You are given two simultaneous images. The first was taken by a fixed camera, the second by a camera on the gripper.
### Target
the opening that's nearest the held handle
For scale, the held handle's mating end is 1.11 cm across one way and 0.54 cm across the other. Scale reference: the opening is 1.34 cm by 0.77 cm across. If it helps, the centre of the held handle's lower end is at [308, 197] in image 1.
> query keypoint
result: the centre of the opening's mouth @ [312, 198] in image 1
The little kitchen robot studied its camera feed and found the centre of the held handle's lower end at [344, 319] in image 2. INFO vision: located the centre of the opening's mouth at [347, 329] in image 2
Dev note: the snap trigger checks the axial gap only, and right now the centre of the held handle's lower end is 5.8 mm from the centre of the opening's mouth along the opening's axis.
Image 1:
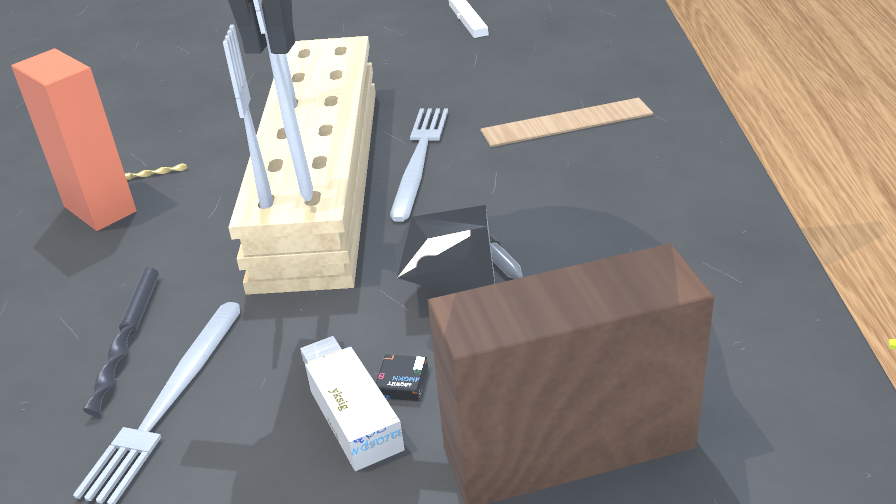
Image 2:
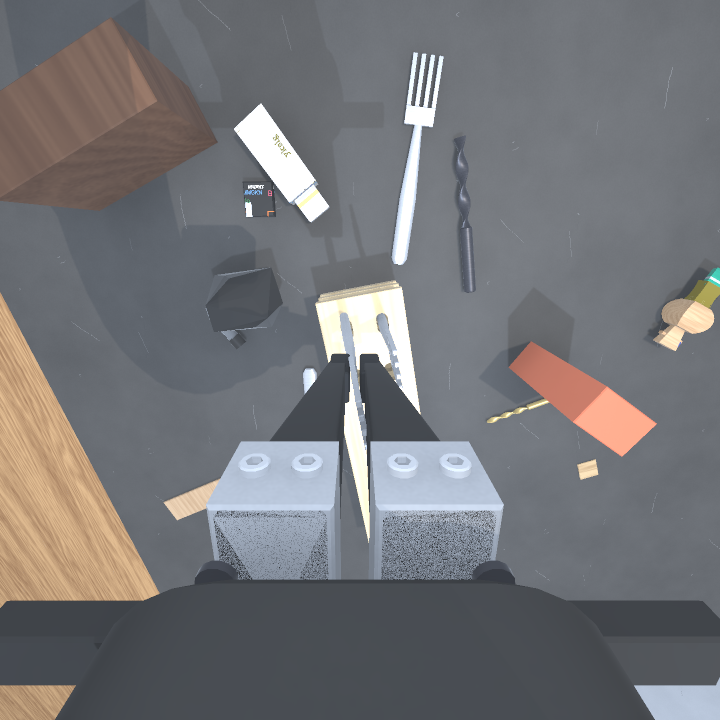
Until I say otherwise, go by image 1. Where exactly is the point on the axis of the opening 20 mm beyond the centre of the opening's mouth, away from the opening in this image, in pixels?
[306, 164]
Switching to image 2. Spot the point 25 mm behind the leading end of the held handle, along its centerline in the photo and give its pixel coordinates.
[346, 331]
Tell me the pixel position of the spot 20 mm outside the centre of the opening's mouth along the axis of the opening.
[346, 337]
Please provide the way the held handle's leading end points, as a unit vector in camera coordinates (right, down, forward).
[-0.07, -0.38, 0.92]
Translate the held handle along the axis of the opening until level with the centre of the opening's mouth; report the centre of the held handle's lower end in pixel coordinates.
[344, 317]
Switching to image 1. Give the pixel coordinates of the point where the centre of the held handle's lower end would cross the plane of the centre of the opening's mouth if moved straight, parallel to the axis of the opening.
[310, 207]
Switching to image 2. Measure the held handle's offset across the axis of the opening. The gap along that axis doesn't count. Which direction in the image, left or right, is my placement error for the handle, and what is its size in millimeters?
Left, 1.4 mm
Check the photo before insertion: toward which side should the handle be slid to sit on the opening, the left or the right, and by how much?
The right, 1.4 mm
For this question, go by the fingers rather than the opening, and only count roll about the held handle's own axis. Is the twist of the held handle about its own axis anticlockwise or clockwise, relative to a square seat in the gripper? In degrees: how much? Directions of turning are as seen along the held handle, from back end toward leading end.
anticlockwise, 10.3°
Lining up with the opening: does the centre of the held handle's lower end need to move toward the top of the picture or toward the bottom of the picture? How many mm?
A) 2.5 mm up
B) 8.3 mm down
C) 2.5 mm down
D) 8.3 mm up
B
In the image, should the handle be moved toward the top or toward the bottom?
Bottom
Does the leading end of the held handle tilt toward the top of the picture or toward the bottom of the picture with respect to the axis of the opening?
up
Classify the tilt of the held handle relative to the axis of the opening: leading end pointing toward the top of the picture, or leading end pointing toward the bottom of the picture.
up
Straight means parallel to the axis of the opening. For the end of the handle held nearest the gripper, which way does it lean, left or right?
right
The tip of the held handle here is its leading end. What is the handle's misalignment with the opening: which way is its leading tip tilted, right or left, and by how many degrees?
Left, 4.2 degrees
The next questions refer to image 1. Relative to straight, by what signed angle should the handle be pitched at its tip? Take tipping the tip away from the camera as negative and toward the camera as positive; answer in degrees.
-5.0°
